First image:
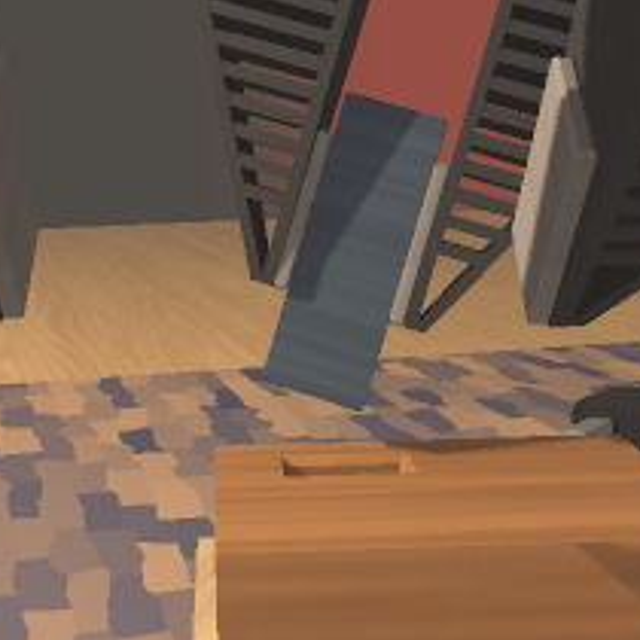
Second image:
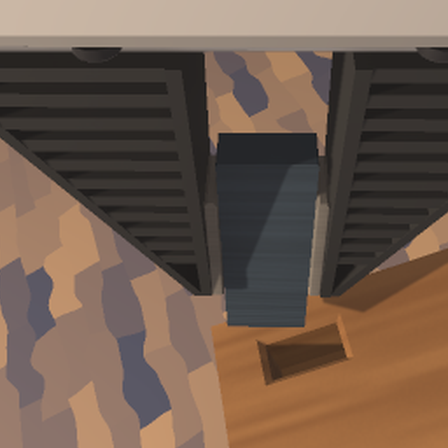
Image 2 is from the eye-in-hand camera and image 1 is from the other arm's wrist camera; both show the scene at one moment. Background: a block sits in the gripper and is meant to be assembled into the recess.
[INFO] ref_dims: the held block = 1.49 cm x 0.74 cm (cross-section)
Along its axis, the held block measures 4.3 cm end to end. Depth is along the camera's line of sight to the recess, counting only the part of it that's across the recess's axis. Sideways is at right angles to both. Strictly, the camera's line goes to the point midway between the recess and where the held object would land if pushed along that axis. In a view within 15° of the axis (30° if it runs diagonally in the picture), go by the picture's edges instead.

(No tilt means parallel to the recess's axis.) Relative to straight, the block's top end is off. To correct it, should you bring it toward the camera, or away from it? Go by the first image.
toward
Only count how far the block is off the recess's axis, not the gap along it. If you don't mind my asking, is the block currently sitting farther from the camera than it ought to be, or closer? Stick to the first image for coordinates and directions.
farther
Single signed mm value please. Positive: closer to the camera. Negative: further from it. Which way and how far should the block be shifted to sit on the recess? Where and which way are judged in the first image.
4.8
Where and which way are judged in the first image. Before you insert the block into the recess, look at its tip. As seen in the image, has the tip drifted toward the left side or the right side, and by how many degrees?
The left side, 18 degrees
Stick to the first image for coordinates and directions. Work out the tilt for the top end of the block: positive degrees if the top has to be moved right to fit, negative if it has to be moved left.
-18°
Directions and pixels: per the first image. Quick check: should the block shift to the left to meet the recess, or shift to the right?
It should shift to the right.
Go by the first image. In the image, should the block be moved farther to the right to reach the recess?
Yes
